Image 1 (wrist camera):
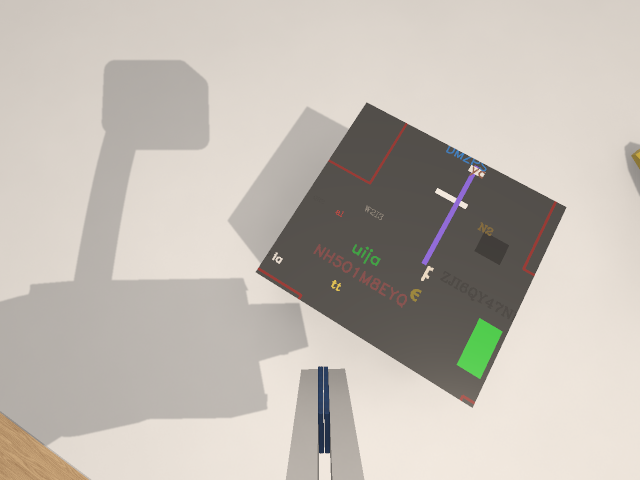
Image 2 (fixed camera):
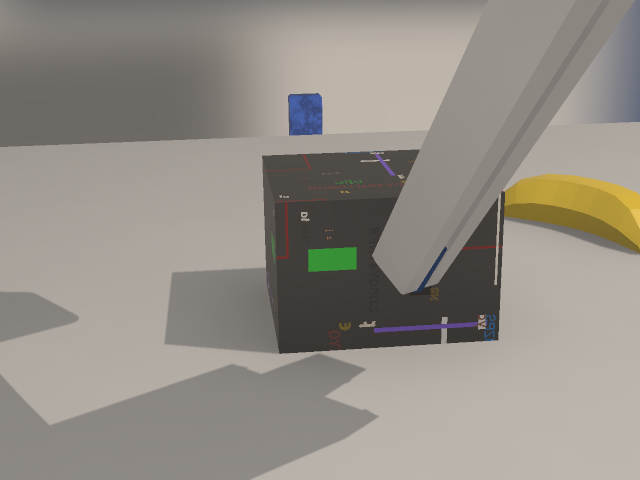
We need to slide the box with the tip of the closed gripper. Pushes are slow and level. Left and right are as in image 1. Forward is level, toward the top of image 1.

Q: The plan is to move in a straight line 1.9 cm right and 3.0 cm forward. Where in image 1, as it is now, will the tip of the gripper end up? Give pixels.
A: (372, 300)

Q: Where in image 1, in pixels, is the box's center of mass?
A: (395, 253)

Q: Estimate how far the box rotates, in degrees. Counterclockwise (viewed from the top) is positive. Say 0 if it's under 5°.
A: 0

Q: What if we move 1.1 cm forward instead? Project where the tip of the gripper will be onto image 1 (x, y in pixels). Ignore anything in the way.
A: (323, 353)

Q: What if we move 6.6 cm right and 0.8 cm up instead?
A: (516, 389)

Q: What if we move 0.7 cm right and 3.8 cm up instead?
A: (350, 416)

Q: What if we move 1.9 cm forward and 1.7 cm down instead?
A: (323, 327)
